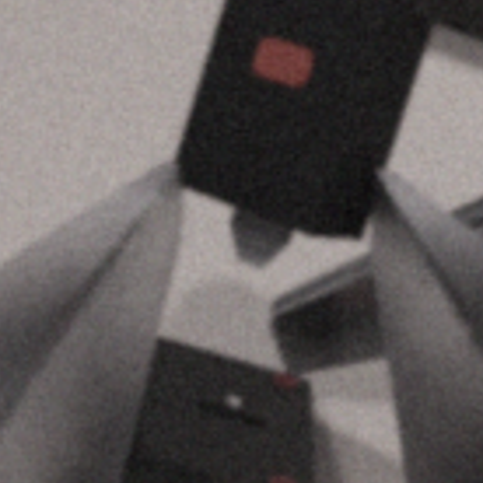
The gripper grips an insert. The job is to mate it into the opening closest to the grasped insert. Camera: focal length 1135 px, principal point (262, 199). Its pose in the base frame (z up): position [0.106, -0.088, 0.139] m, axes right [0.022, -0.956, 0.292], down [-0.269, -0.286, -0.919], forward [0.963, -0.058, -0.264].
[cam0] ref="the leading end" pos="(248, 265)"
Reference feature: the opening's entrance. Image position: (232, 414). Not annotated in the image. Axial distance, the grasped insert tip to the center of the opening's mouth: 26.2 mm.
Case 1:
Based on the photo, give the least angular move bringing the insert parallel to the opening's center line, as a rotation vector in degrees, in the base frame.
[-1, -10, 0]

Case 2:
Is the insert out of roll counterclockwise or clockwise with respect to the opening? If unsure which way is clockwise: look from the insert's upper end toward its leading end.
Clockwise

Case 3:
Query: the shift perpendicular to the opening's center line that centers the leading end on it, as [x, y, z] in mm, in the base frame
[0.0, -5.0, 0.0]

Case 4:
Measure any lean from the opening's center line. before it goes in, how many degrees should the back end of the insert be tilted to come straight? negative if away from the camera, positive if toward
+10°

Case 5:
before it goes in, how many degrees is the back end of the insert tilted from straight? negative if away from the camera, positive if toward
-10°

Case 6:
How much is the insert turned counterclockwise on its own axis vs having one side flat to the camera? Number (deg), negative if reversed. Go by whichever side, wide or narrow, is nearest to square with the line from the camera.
-26

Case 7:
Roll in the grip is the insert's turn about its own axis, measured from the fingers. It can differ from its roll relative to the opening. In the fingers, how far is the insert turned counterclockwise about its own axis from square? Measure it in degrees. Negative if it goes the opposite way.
-27

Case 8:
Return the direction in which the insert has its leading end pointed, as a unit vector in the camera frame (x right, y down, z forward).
[-0.31, 0.95, 0.10]

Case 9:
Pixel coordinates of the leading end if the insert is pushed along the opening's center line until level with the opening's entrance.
(203, 406)

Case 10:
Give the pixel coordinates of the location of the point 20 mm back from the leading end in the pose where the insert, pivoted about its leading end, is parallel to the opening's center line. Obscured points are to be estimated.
(285, 149)

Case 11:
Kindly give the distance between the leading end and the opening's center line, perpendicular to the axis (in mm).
5.0
